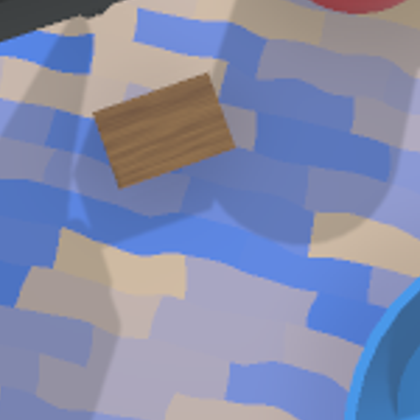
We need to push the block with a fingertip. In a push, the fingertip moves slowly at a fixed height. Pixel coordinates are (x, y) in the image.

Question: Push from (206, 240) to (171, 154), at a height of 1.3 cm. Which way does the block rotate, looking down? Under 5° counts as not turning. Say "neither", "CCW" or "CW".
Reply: neither
